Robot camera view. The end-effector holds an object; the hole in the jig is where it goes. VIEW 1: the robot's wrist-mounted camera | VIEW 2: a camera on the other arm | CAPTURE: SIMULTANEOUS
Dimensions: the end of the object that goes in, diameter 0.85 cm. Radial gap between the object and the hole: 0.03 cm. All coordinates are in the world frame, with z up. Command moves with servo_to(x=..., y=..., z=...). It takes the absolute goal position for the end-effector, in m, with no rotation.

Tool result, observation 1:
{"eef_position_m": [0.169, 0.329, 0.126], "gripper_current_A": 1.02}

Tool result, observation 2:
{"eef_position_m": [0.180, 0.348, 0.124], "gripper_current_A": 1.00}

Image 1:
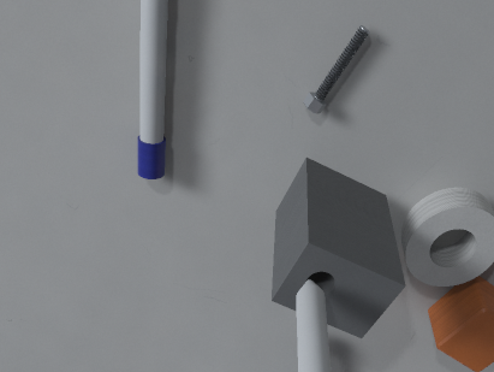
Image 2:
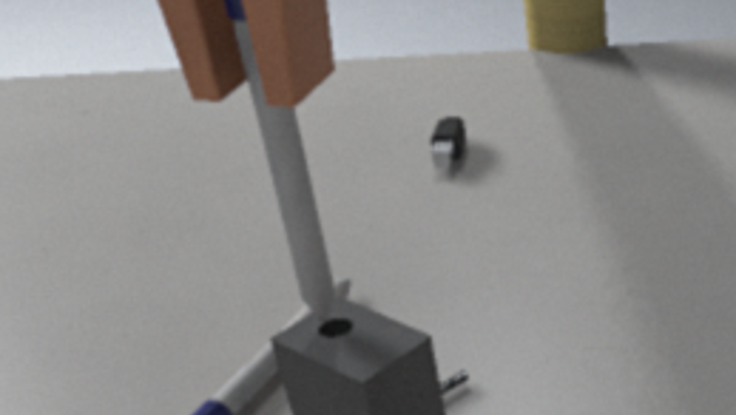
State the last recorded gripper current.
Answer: 1.00 A
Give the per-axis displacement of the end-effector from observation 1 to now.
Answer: [0.011, 0.019, -0.002]
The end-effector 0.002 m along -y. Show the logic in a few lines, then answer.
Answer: Now at [0.180, 0.348, 0.124]
Move by [0.000, -0.002, 0.000]
x: 0.180 + 0.000 = 0.180
y: 0.348 - 0.002 = 0.346
z: 0.124 + 0.000 = 0.124
Answer: servo_to(x=0.180, y=0.346, z=0.124)
